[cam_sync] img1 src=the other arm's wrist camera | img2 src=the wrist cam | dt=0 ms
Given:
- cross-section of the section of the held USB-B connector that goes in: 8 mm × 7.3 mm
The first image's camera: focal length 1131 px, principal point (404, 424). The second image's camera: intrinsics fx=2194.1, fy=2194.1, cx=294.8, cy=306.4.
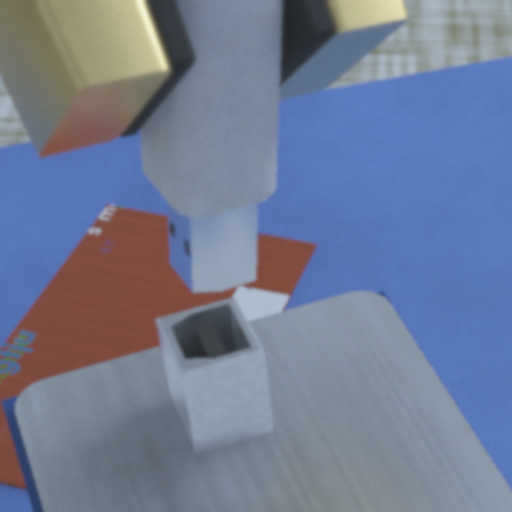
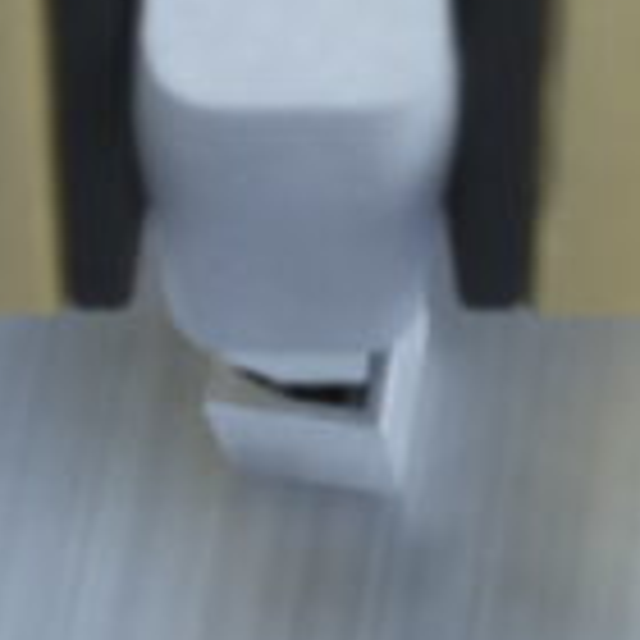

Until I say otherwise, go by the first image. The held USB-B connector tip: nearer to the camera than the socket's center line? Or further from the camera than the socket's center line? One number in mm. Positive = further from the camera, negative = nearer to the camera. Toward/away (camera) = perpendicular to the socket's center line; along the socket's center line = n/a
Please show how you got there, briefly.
The first image: tip at (210, 270), socket at (209, 333)
The second image: tip at (295, 307), socket at (310, 328)
Let g be the gap along the axis, d the offset away from the first image's camera, and s the offset to the right in the first image
s ≈ 1.3 mm
In the first image it looks 7.1 mm out along the axis: 0.73 g + 0.68 d = 7.1
In the second image it looks -0.4 mm across the axis (right is positive): 0.62 d + 0.78 s = -0.4
Solving: g = 11.9 mm, d = -2.3 mm
Answer: -2.3

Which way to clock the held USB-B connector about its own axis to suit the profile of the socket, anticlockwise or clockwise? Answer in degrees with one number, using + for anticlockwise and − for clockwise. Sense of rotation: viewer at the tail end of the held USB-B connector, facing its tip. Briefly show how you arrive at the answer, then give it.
Across its tip, its midline runs from (181, 279) to (239, 261)
Matched to the socket, that would run from (179, 276) to (241, 265)
So it's rolled about 10° anticlockwise
Answer: -10

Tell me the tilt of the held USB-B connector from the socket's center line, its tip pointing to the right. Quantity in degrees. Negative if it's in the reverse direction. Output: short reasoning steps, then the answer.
Tip at (210, 270)
30 mm back along its center line: (207, 21)
If it were straight, that would be at (173, 25)
The difference has a component of 33.8 px to the right
At about 10.68 px/mm, that's 33.8 / 10.68 = 3.2 mm
Its tail end leans asin(3.2 / 30) = 6° that way, so its tip points to the left
Answer: -6

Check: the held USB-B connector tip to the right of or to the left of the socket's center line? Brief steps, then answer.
Tip at (210, 270), socket at (209, 333)
Gap along the axis ≈ 11.7 mm
Pushed straight in, it lands at (221, 345)
Its miss has a component of 10.8 px to the right
Scale that way ≈ 8.28 px/mm
Offset = 10.8 / 8.28 = 1.3 mm
Answer: right
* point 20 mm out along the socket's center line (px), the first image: (187, 200)
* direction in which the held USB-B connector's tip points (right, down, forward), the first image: [-0.11, 0.69, 0.71]
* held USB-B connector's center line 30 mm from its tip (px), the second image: (295, 82)
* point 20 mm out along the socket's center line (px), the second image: (270, 203)
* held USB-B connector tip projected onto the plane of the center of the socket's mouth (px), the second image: (316, 372)

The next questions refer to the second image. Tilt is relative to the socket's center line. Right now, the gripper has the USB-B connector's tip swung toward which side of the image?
Left
